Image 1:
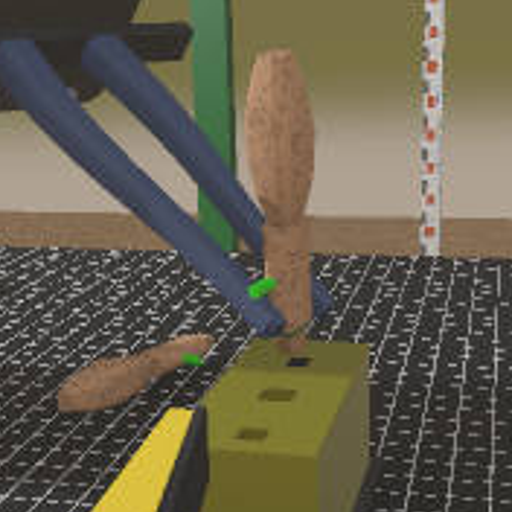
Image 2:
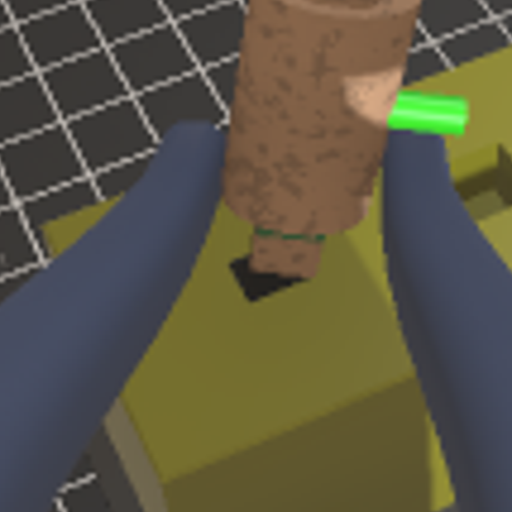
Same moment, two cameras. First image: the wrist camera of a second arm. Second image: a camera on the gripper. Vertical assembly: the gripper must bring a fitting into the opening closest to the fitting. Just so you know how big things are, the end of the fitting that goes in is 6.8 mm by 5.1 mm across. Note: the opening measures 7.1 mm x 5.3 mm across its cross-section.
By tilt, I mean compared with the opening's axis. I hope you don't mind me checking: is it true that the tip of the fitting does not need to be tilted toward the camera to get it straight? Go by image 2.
Yes
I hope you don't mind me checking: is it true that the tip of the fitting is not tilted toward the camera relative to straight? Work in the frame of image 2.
No
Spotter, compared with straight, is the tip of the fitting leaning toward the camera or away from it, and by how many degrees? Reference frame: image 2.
Toward the camera, 4°
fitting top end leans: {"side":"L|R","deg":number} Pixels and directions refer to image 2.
{"side":"R","deg":10}
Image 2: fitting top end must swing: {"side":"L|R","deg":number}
{"side":"L","deg":10}
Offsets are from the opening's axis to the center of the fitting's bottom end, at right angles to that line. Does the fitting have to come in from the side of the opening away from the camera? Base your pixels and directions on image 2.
No
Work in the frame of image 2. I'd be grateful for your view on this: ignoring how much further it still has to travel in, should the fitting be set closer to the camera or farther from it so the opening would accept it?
farther
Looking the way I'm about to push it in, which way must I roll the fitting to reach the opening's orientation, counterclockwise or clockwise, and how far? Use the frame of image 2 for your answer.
Counterclockwise, 27°.
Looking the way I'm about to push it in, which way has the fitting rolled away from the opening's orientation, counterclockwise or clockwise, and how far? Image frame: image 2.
Clockwise, 27°.
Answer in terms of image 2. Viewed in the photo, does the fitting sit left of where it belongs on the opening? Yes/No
No
